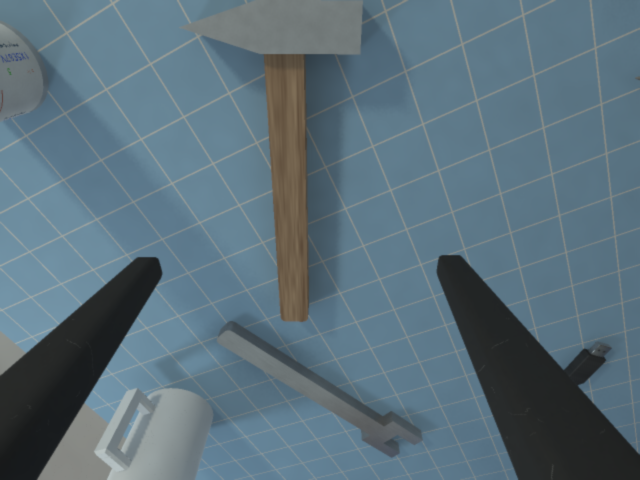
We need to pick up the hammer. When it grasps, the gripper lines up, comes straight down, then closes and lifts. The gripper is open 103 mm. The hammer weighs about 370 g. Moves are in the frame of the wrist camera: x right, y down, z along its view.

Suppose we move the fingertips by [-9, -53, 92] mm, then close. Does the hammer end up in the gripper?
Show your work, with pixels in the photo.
Open fingertips: [207, 170] and [375, 167]
Their height above the table: 21 mm
Way in: clear.
Between the pads: nothing. They close 3 mm short of it.
Answer: No
